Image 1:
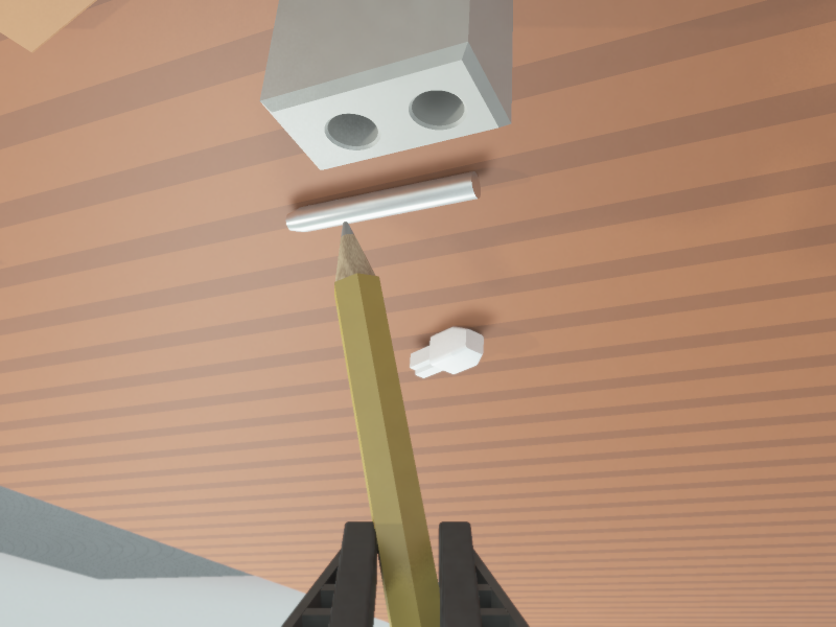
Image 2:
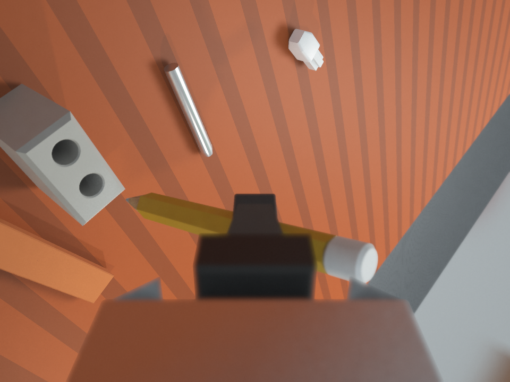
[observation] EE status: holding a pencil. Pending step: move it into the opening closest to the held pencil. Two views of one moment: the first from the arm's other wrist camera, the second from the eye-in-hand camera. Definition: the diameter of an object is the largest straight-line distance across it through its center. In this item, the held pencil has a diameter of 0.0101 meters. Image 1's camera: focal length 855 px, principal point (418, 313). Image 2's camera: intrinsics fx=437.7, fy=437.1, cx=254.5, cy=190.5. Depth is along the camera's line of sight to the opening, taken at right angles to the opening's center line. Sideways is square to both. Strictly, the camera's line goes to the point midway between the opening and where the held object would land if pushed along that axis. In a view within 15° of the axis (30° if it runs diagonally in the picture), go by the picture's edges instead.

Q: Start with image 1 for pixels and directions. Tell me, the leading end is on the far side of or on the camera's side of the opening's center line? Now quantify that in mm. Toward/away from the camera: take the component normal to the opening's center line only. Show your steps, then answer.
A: Image 1: leading end at (345, 222), opening at (352, 132)
Image 2: leading end at (126, 199), opening at (91, 185)
Let g be the gap along the axis, d the offset away from image 1's camera, and s the offset to the right in image 1
s ≈ 0.7 mm
In image 1 it looks 17.8 mm out along the axis: 0.78 g + 0.63 d = 17.8
In image 2 it looks -3.6 mm across the axis (down is positive): -0.7 d - 0.71 s = -3.6
Solving: g = 19.2 mm, d = 4.4 mm
Final answer: far side, 4.4 mm
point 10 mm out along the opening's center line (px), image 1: (347, 171)
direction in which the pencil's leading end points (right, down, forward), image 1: [-0.19, -0.89, 0.41]
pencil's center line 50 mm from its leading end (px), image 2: (212, 222)
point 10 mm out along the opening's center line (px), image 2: (104, 194)
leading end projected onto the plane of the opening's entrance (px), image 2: (101, 181)
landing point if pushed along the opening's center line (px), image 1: (354, 146)
